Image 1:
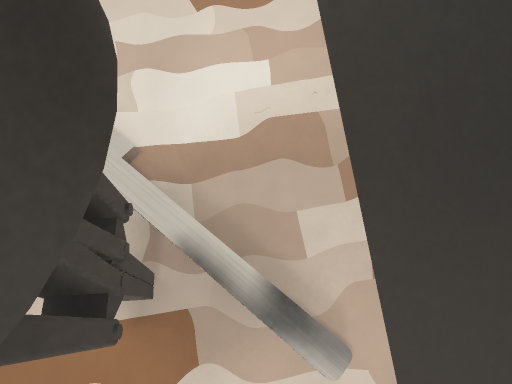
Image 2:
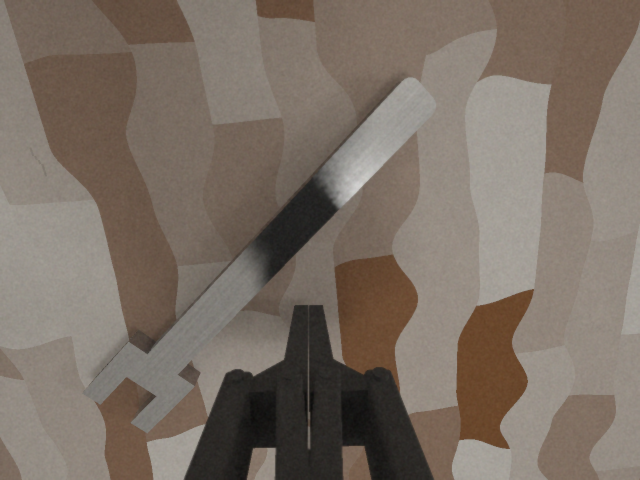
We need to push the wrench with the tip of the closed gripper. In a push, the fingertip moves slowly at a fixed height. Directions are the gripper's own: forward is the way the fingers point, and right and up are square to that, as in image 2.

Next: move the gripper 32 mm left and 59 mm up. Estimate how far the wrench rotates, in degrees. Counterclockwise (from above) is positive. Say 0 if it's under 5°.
29
